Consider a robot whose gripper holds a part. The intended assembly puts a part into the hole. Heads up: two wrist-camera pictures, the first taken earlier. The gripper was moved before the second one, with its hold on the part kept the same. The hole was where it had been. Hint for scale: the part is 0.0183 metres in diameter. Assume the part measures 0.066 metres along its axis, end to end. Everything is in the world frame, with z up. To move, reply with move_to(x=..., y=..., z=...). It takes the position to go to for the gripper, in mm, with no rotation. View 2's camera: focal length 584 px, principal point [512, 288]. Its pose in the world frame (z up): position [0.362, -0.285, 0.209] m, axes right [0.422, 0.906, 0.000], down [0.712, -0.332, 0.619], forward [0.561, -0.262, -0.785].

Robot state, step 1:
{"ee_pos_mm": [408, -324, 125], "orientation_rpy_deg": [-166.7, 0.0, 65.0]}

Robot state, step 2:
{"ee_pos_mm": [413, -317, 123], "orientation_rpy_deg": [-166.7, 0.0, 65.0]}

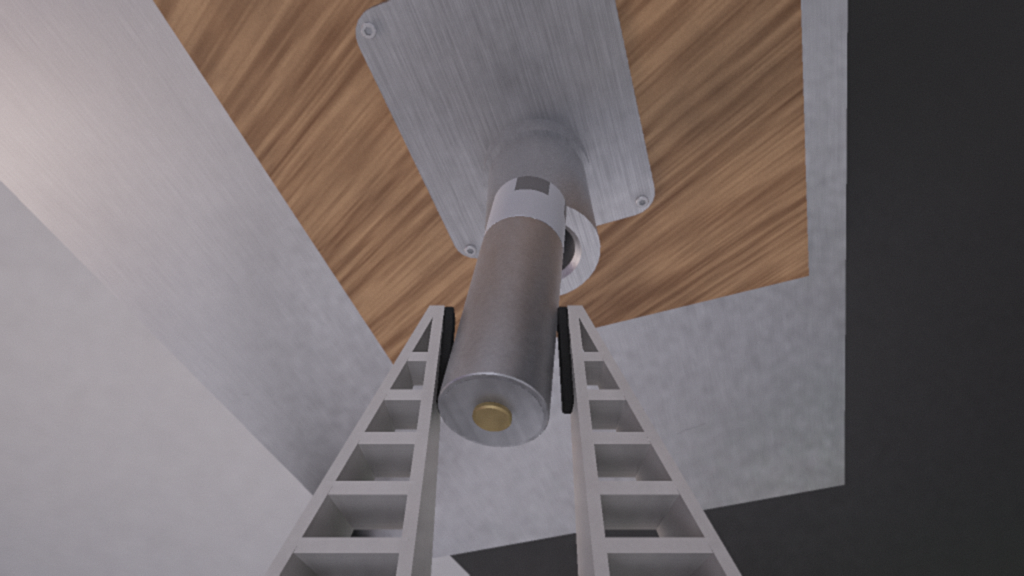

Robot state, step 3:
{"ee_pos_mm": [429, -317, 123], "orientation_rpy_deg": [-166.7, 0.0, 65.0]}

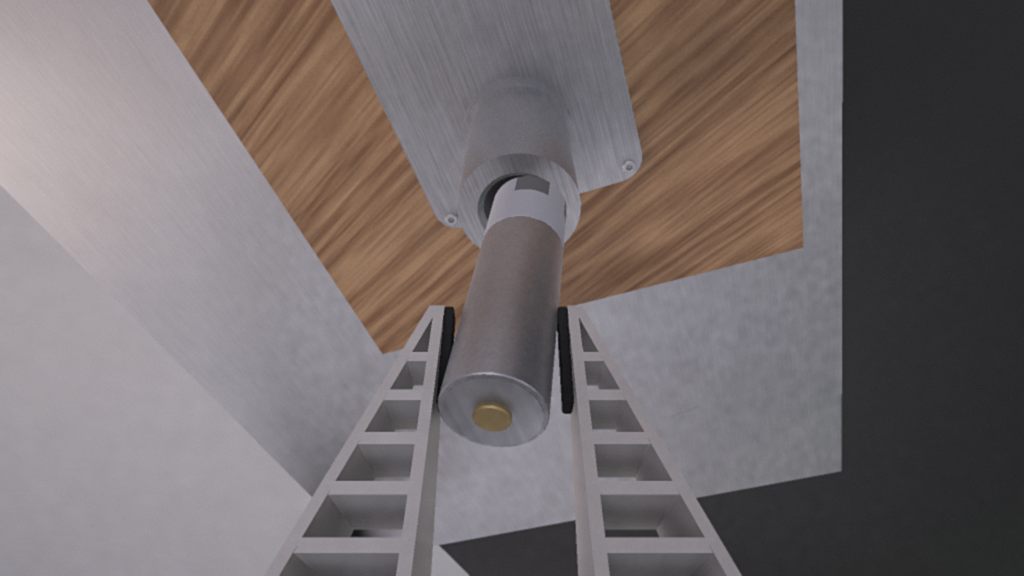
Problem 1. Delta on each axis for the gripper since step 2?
[16, 0, 0]

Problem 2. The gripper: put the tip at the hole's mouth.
move_to(x=435, y=-323, z=110)

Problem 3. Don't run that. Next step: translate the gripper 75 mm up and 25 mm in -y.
move_to(x=429, y=-342, z=198)
